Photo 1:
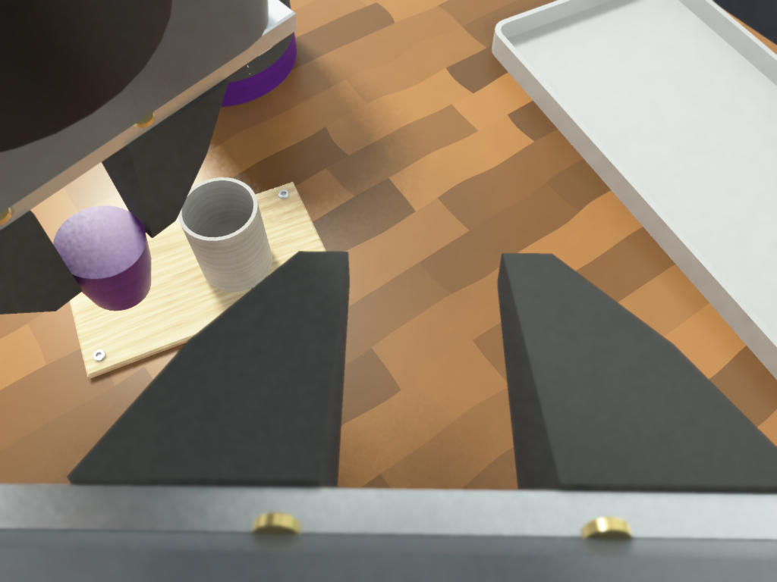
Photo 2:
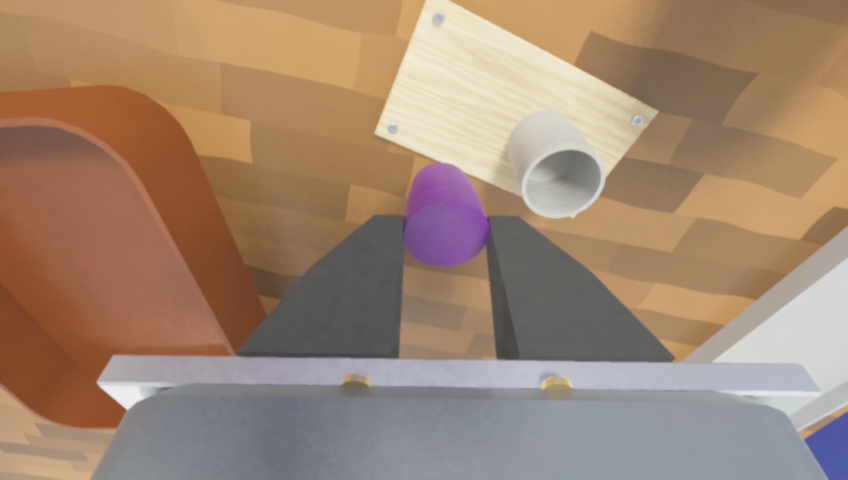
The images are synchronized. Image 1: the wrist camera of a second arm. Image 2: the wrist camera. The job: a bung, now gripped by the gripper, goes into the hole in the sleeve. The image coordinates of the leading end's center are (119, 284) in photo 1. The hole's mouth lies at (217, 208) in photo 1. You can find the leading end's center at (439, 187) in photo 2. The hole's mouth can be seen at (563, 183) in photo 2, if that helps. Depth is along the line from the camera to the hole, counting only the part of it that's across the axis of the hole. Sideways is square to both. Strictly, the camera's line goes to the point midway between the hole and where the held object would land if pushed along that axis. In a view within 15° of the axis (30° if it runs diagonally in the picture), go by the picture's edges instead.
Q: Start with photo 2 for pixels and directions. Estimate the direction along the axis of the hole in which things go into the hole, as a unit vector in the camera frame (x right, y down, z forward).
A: [0.02, -0.59, 0.80]
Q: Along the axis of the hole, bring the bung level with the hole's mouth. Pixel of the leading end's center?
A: (439, 185)
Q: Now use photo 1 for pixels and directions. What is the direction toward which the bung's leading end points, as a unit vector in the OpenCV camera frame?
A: [-0.12, 0.49, 0.87]
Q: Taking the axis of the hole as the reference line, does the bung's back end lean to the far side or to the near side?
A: near side
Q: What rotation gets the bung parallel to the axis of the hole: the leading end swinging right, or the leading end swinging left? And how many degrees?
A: right, 6 degrees
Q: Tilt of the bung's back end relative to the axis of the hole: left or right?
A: right
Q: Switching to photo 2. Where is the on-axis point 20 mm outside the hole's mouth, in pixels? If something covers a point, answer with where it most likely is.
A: (581, 219)
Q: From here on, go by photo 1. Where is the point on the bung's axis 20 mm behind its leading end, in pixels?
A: (103, 247)
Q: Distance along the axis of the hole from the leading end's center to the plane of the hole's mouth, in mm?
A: 1.3 mm
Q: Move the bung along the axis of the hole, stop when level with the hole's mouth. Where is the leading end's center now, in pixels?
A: (121, 286)
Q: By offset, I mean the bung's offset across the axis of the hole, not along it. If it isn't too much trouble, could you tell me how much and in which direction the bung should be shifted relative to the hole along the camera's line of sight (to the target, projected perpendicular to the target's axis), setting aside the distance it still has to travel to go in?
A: 12.8 mm away from the camera
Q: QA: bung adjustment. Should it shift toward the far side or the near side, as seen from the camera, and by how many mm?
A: Far side, 12.8 mm
